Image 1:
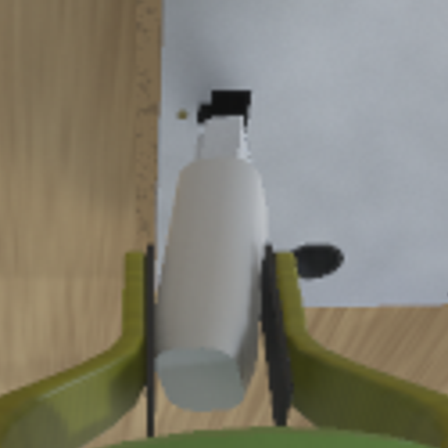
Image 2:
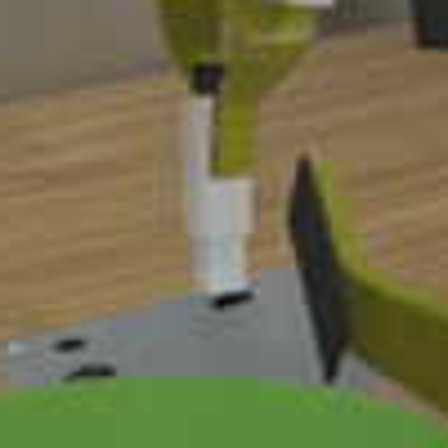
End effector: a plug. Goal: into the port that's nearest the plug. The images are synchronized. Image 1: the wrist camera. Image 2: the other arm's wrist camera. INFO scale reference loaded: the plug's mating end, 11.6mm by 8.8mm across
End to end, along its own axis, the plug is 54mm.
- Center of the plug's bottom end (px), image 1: (230, 141)
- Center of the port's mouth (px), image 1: (229, 114)
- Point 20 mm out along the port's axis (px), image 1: (236, 200)
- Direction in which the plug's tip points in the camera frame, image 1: [0.13, -0.65, 0.75]
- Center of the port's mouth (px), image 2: (231, 300)
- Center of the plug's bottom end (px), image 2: (220, 289)
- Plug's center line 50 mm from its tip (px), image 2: (213, 109)
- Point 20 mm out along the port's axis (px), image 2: (221, 234)
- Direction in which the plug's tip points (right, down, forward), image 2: [0.05, 1.00, 0.01]
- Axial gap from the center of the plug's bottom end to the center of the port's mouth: 4.3 mm
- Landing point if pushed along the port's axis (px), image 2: (222, 303)
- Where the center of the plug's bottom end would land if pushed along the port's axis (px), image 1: (228, 124)
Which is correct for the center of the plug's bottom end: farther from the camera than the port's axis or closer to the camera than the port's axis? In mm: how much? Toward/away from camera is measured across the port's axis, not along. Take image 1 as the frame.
Farther, 2.7 mm
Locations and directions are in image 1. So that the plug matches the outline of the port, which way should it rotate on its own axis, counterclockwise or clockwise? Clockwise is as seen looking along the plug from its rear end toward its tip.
Clockwise
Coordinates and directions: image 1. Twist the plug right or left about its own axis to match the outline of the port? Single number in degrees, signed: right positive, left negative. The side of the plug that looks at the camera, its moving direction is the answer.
14.7
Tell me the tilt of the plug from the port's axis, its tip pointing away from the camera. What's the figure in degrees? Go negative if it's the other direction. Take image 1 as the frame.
10.6
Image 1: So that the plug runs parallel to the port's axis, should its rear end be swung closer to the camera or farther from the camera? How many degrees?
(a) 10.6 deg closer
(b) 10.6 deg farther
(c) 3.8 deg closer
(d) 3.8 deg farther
b
